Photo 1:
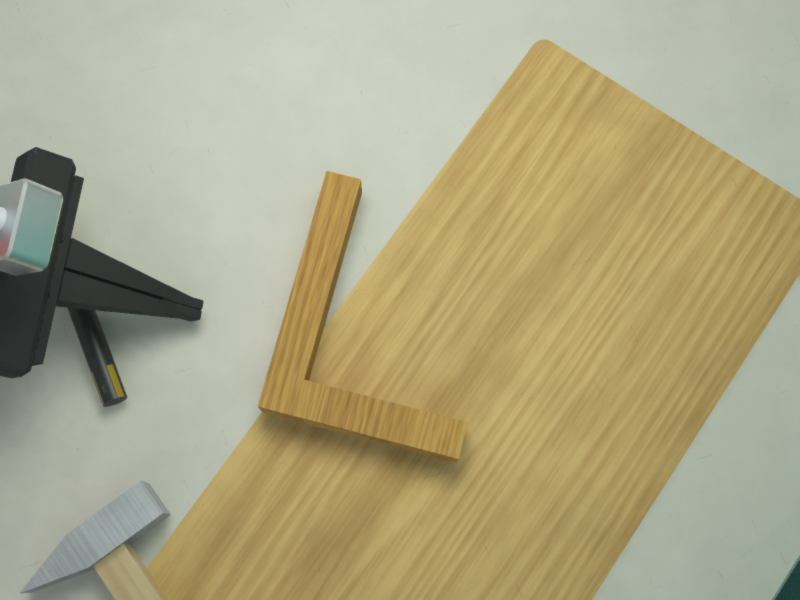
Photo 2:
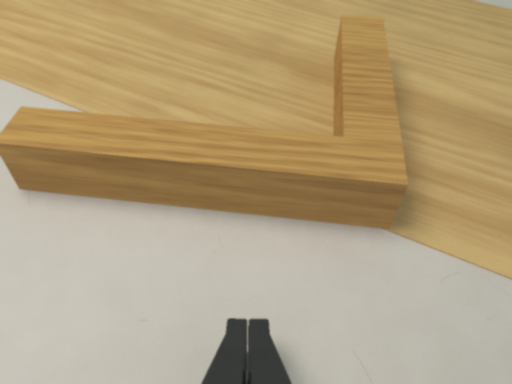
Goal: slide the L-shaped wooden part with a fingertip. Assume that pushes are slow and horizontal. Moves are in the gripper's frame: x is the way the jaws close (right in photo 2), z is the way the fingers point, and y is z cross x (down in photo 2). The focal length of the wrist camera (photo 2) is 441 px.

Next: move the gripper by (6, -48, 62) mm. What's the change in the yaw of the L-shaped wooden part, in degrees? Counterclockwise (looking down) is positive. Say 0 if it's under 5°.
0

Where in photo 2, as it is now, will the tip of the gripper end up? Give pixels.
(264, 162)

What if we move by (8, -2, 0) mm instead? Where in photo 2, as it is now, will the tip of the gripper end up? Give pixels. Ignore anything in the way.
(273, 332)

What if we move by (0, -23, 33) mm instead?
(249, 236)
